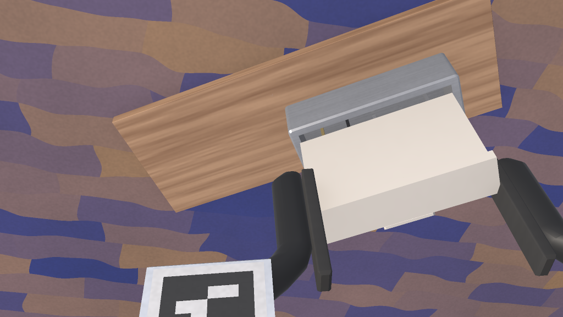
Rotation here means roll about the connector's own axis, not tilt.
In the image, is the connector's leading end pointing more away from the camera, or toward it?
away
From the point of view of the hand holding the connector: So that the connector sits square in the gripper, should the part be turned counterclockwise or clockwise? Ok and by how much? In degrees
clockwise, 18.9°
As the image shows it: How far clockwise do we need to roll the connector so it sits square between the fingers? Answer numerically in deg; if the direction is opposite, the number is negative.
18.9
